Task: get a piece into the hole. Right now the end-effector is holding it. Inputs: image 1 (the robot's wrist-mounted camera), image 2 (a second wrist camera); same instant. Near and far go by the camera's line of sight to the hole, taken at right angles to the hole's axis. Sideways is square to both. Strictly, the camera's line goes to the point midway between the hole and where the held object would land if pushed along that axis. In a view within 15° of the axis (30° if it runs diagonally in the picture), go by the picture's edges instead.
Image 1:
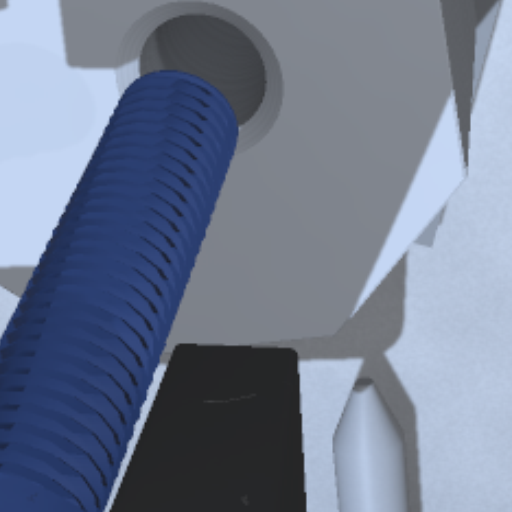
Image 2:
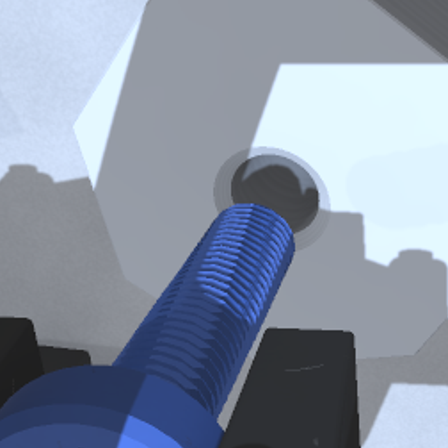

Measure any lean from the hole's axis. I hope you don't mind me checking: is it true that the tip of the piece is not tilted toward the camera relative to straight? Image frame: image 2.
Yes
